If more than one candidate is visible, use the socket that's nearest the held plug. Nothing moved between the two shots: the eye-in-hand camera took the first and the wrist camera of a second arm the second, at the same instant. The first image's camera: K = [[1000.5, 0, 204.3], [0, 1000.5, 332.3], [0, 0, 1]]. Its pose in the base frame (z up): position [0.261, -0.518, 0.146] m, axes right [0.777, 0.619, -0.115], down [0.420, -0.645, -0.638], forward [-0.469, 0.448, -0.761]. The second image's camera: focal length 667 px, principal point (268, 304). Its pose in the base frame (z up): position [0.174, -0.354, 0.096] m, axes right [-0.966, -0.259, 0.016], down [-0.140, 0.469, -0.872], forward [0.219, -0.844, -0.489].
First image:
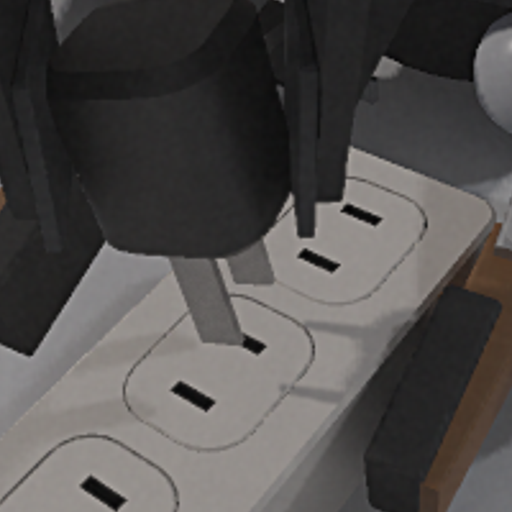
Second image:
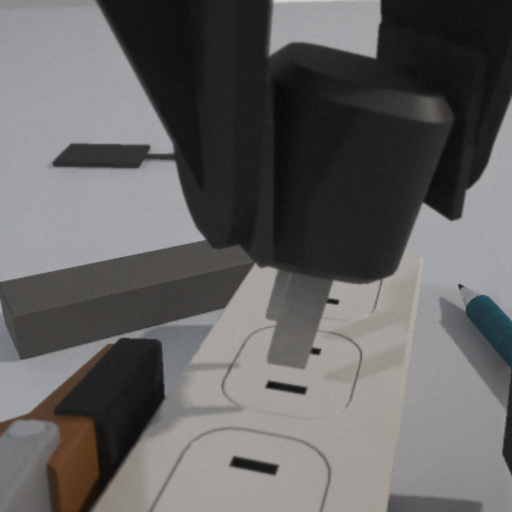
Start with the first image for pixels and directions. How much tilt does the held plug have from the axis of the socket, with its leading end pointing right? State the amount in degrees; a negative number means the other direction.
8.7
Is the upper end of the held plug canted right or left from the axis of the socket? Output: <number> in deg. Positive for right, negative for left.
-8.7
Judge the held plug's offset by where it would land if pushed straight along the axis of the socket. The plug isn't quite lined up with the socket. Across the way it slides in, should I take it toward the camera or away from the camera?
toward
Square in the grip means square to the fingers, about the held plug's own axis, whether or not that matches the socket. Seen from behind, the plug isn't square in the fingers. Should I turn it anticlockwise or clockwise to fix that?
anticlockwise
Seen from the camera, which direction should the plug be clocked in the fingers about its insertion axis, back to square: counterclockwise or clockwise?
counterclockwise
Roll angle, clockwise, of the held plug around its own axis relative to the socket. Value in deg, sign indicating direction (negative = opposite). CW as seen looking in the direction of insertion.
-16.2
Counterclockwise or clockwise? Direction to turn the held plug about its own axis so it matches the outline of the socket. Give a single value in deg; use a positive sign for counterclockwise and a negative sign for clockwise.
-16.2
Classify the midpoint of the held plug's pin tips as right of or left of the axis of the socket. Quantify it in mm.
Right, 4 mm
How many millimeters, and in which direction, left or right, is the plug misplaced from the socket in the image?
4 mm, right
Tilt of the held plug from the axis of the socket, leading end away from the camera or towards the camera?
Towards
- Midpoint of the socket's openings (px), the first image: (219, 367)
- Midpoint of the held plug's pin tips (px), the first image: (239, 312)
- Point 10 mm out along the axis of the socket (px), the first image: (212, 325)
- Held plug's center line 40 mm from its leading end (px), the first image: (156, 72)
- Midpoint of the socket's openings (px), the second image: (294, 367)
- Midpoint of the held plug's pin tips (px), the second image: (284, 342)
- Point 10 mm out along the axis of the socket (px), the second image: (296, 320)
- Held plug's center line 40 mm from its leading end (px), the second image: (351, 111)
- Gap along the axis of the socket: 8 mm
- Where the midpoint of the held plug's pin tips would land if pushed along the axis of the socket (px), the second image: (282, 382)
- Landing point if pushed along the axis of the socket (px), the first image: (244, 348)
